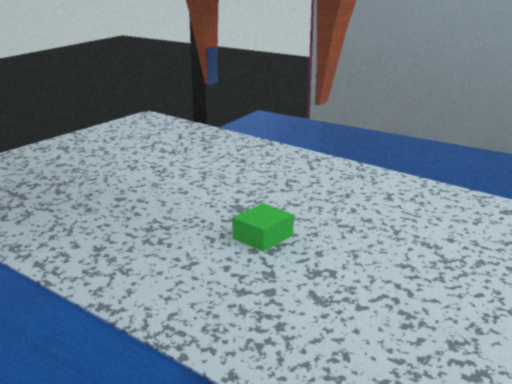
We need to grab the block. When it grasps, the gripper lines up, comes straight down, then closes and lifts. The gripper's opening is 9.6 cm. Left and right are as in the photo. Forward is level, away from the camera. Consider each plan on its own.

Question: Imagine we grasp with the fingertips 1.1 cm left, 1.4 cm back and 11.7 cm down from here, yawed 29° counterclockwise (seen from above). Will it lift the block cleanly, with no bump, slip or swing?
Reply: No

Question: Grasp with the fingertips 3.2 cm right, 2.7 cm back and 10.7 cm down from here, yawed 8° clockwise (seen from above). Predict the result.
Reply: A finger hits the block on the way in.

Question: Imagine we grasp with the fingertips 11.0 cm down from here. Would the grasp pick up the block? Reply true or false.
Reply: true

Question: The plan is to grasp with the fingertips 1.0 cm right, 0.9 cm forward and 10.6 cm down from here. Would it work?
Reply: Yes.

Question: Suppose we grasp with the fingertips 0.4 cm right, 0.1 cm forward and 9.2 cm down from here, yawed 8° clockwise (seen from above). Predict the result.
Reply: The fingers miss it, and close on air.

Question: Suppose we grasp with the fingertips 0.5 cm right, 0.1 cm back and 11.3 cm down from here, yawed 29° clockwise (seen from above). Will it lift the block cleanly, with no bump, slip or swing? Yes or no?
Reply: Yes

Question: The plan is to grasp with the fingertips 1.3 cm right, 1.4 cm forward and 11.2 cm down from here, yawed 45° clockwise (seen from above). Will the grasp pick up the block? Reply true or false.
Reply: false

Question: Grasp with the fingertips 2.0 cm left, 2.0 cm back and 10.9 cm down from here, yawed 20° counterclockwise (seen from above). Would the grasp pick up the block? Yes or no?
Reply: No

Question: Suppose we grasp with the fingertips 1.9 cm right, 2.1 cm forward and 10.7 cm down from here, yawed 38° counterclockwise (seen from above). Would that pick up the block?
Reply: No
